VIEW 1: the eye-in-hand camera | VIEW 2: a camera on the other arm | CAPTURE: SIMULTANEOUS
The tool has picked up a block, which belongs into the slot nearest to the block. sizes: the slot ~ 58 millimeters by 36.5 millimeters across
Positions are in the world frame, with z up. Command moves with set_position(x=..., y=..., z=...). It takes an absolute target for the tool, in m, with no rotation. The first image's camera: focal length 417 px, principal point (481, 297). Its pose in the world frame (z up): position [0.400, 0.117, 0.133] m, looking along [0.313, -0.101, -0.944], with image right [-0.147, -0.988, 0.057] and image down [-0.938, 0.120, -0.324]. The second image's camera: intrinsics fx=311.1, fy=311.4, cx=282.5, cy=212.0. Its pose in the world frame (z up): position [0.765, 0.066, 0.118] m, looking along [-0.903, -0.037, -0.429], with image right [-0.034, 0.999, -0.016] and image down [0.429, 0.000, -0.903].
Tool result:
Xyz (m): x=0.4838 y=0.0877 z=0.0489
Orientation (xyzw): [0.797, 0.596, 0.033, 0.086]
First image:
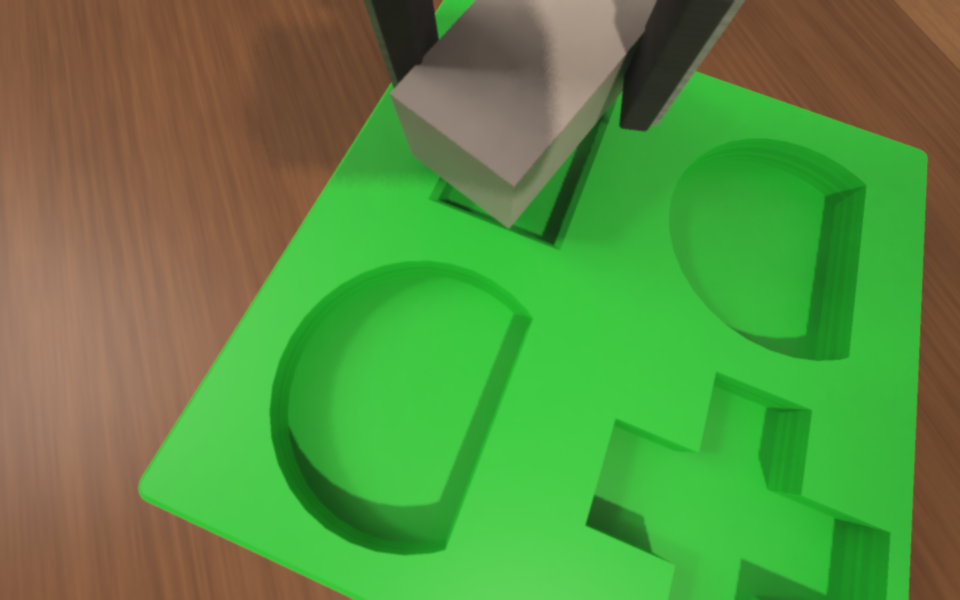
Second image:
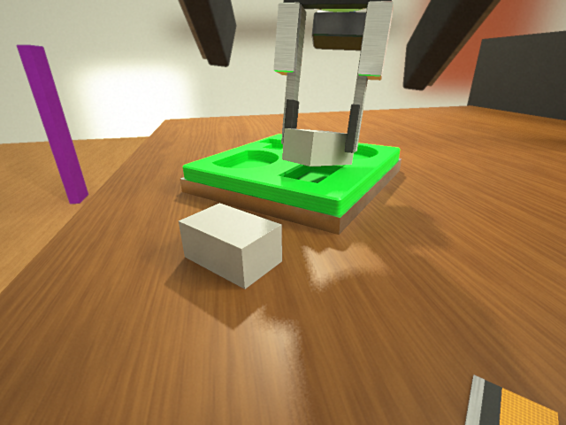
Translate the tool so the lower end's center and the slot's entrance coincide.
set_position(x=0.4815, y=0.0842, z=0.0410)
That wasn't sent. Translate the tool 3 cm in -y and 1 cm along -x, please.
set_position(x=0.4738, y=0.0577, z=0.0489)
